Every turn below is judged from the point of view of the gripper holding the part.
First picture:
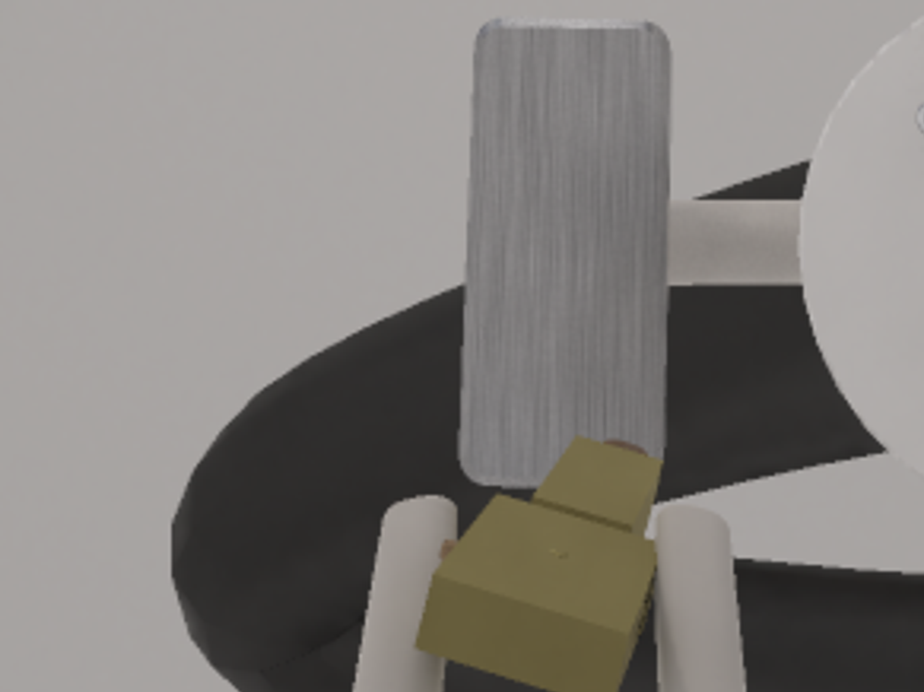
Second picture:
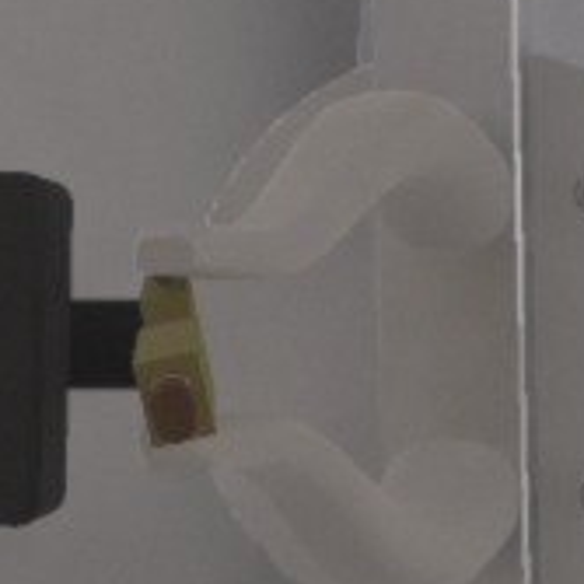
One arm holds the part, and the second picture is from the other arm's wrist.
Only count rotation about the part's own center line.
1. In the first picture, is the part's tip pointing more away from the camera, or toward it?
Away
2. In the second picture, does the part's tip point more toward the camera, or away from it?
Toward
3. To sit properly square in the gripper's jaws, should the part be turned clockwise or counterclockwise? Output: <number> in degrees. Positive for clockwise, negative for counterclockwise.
-12
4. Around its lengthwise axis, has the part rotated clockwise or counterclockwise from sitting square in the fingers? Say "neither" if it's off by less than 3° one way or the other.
Clockwise
